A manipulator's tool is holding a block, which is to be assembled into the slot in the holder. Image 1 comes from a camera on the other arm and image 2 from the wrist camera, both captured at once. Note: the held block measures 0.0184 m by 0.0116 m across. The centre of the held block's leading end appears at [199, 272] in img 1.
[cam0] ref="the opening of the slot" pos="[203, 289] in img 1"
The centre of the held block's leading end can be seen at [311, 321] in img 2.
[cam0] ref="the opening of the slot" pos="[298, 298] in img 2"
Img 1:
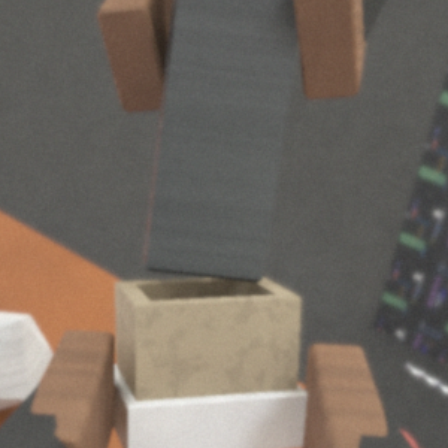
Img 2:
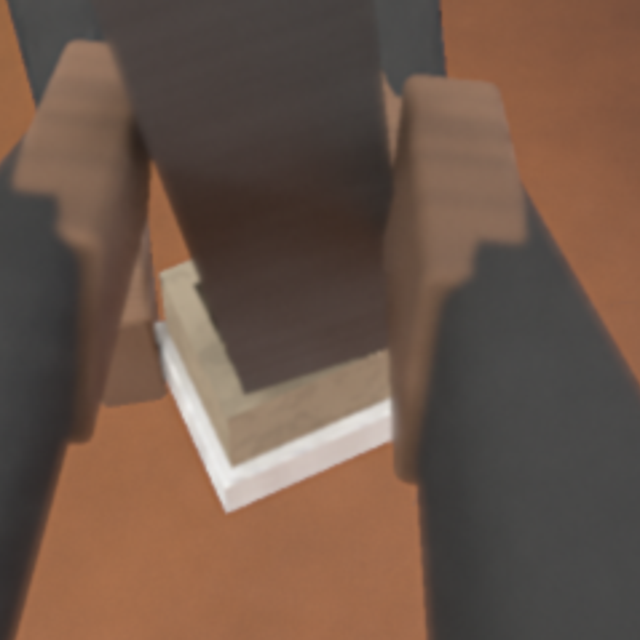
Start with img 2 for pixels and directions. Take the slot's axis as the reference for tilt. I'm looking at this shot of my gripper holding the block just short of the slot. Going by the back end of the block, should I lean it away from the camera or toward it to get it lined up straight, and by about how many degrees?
Away from the camera, 4°
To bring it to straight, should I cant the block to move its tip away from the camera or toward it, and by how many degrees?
Tip toward the camera, 4°
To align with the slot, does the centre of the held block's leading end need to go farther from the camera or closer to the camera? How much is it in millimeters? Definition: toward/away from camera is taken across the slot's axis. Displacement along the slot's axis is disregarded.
farther, 4 mm
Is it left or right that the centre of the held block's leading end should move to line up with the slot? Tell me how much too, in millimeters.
left, 1 mm
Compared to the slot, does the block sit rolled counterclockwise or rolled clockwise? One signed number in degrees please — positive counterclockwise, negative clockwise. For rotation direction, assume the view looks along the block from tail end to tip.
-8
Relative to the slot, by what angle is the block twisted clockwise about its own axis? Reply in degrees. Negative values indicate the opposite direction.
8
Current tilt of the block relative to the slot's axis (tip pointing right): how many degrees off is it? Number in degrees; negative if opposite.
6
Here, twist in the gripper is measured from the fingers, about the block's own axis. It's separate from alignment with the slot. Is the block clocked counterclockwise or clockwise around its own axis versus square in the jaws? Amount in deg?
counterclockwise, 22°
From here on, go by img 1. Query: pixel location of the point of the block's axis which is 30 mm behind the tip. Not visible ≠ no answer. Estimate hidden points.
[224, 82]
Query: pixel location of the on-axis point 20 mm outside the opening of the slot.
[204, 161]
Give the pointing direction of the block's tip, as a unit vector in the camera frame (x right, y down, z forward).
[-0.12, 0.97, 0.21]
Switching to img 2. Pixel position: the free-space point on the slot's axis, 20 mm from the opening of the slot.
[300, 208]
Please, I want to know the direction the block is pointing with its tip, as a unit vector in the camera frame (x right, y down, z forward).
[0.16, 0.55, 0.82]
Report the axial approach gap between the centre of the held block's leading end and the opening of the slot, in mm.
2 mm
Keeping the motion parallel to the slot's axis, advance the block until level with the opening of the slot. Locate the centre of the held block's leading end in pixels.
[311, 330]
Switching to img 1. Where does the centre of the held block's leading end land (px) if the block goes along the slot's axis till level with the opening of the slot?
[199, 284]
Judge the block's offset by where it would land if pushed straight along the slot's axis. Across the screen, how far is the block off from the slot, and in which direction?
1 mm to the left
